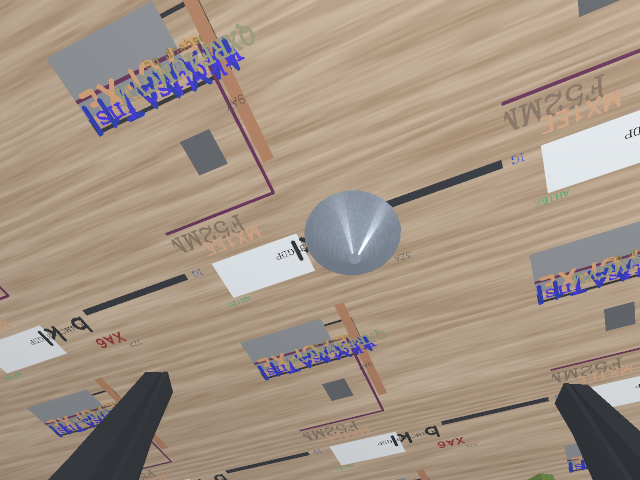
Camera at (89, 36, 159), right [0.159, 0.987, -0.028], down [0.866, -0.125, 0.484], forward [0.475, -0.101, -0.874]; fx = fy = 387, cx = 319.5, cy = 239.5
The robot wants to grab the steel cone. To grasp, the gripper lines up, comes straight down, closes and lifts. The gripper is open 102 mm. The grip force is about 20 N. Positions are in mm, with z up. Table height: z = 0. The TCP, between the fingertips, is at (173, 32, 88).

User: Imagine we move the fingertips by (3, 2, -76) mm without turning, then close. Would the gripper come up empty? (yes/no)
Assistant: yes

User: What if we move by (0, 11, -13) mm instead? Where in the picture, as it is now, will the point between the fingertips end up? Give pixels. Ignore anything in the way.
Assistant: (398, 346)

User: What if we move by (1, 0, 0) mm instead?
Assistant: (363, 390)

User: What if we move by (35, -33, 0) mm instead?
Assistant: (270, 471)

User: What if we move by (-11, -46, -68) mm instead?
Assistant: (239, 245)

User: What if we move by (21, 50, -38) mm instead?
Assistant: (499, 330)

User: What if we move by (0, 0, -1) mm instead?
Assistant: (362, 385)
